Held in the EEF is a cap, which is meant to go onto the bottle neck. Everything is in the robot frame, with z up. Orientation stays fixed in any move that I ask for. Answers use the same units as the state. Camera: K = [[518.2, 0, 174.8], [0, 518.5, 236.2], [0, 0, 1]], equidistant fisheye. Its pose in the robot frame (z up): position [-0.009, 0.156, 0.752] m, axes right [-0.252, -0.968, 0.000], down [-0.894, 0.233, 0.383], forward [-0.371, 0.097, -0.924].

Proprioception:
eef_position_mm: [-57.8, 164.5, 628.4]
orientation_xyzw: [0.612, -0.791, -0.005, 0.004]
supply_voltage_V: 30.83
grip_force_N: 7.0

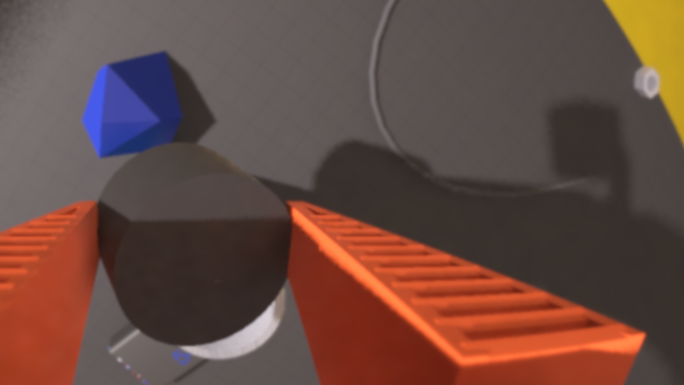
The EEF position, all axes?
[-57.8, 164.5, 628.4]
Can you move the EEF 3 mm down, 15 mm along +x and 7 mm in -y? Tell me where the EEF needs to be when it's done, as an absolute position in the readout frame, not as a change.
[-42.8, 157.5, 625.4]
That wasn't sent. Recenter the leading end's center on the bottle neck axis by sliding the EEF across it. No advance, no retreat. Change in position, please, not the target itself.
[-34.7, -6.8, 0.0]
